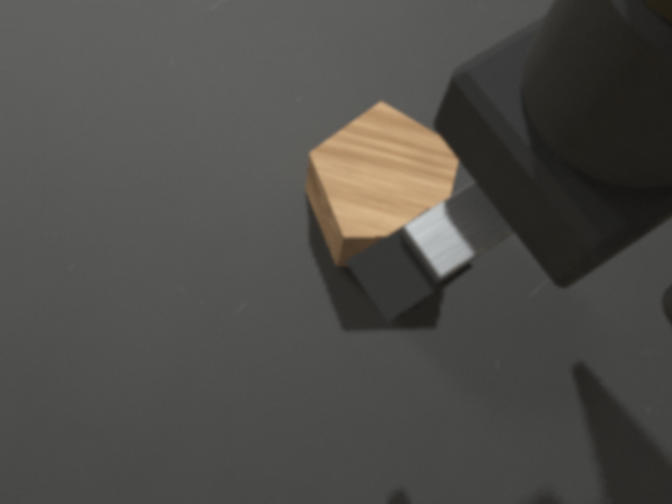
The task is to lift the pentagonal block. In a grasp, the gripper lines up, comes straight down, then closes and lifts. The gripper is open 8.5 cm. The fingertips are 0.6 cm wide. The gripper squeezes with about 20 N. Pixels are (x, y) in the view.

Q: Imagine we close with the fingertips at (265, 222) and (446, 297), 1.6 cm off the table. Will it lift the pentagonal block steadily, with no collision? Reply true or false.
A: false
